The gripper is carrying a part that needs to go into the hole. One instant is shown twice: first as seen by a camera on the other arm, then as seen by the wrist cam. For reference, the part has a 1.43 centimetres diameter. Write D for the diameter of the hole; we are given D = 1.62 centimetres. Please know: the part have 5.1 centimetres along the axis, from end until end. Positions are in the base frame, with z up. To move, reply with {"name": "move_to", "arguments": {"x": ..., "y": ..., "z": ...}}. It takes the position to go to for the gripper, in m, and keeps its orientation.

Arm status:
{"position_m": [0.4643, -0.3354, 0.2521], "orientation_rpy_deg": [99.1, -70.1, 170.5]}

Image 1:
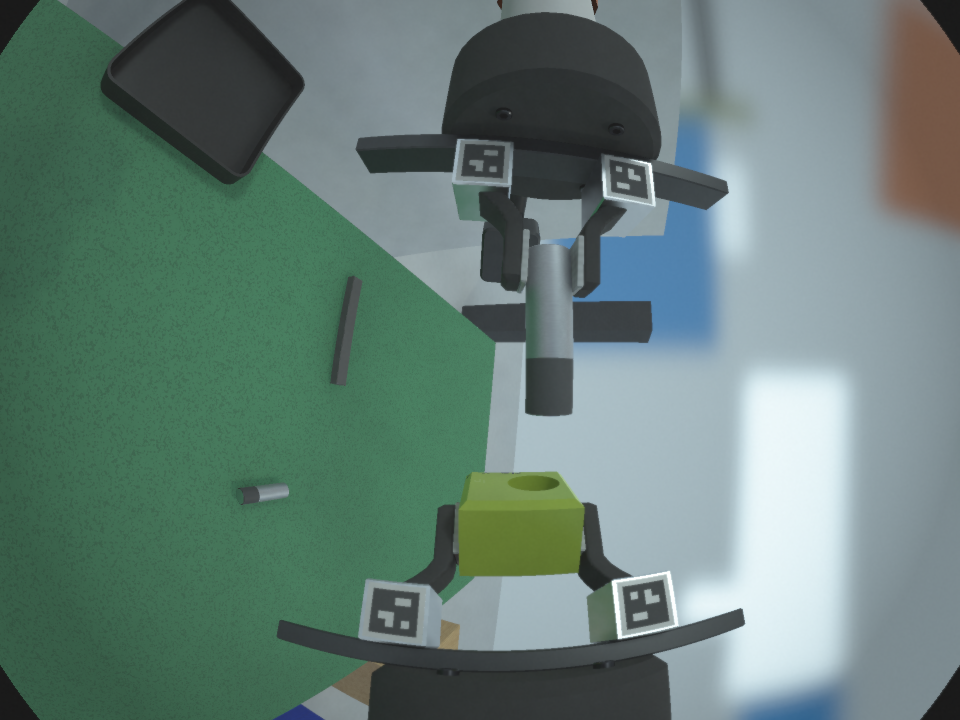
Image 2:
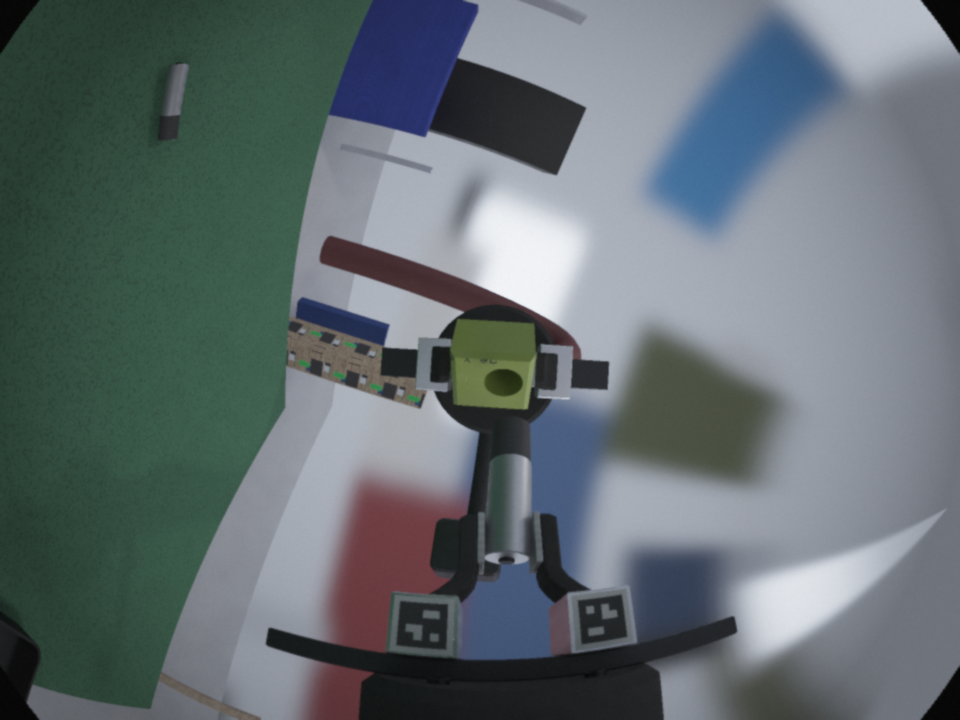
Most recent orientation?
[99.1, -70.1, 170.5]
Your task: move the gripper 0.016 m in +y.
{"name": "move_to", "arguments": {"x": 0.4643, "y": -0.3194, "z": 0.2521}}
